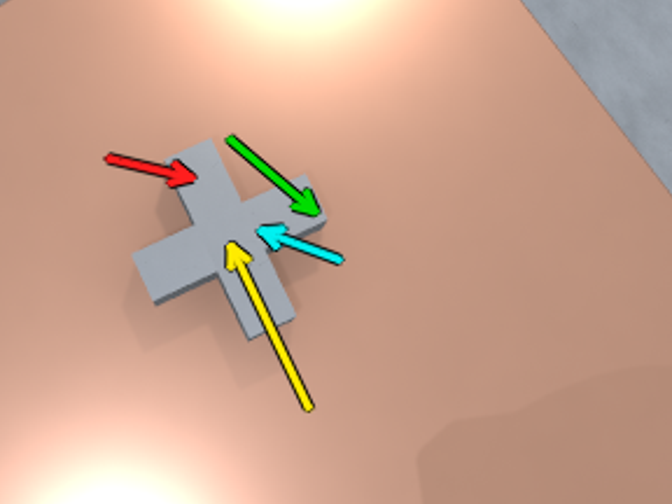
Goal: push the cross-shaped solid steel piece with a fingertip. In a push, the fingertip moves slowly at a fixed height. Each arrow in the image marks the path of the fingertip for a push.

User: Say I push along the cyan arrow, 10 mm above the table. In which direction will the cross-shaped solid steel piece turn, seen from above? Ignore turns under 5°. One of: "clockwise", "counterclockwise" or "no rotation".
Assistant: counterclockwise

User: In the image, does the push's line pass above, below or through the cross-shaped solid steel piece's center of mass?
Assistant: Above it

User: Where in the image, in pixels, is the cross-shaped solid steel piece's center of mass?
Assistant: (229, 241)

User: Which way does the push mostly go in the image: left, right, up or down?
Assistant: left

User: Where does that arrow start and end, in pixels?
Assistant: From (339, 259) to (262, 231)
